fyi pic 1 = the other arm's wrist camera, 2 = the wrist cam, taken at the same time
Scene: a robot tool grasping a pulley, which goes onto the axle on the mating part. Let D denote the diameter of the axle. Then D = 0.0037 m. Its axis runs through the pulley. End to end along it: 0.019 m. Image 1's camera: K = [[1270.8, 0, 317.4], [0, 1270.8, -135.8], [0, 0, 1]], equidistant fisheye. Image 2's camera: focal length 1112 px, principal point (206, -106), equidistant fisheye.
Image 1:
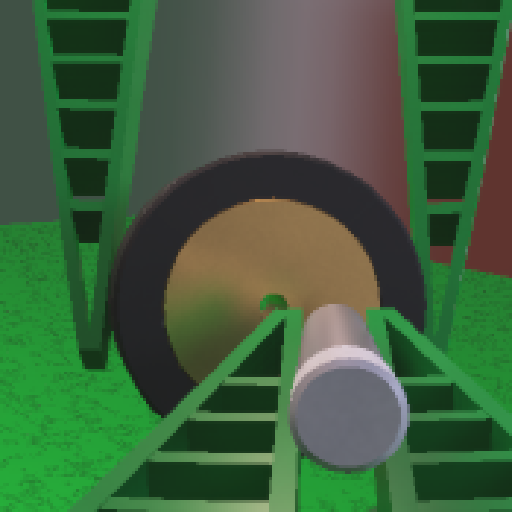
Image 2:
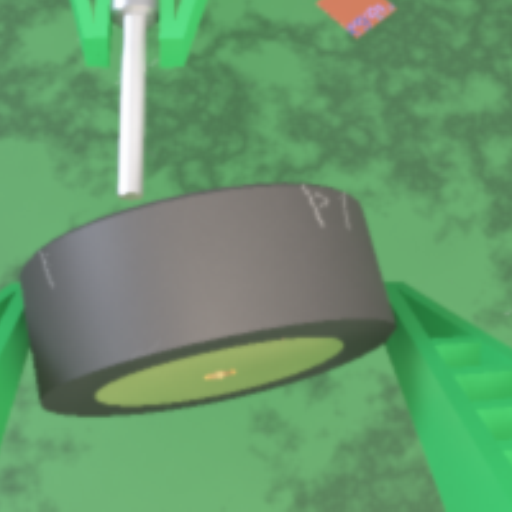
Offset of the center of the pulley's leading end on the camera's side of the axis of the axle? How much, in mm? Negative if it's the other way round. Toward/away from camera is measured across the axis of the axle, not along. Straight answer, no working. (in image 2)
1.5
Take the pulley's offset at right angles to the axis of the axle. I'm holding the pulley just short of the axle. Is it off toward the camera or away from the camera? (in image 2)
It's off toward the camera.
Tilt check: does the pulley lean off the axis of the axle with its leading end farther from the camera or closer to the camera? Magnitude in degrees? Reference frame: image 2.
farther, 1 degree
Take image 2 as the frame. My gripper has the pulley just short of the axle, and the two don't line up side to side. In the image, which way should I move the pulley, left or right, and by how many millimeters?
Left, 9.2 mm
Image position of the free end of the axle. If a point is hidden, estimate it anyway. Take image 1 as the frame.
(332, 319)
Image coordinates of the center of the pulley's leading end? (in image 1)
(273, 307)
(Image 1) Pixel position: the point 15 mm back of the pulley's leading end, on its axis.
(259, 302)
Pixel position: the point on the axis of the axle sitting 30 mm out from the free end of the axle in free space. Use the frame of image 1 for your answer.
(330, 307)
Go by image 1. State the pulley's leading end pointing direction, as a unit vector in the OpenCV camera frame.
[0.20, -0.28, -0.94]
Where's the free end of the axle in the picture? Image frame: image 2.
(130, 196)
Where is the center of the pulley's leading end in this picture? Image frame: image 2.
(192, 249)
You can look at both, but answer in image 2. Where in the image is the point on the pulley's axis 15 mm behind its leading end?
(213, 345)
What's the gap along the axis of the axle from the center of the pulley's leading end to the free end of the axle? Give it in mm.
8.7 mm
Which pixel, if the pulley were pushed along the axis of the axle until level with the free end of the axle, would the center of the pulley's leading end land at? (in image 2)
(191, 193)
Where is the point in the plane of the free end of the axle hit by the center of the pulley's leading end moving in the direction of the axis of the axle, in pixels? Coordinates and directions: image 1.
(271, 310)
